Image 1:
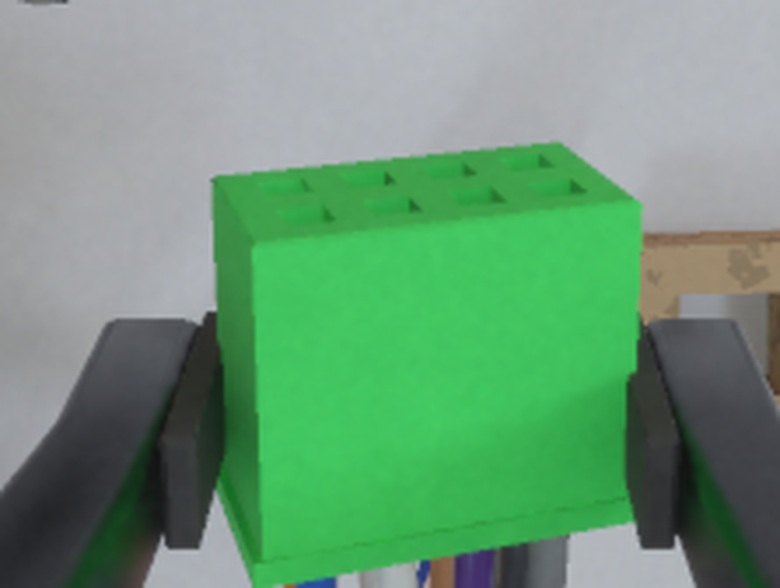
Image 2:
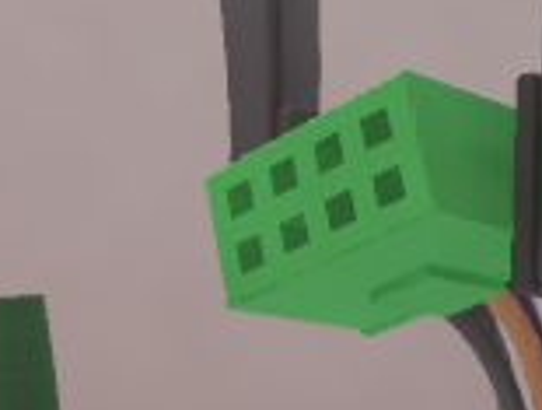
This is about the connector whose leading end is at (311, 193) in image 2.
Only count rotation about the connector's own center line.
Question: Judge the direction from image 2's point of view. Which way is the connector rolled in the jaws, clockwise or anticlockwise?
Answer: Anticlockwise
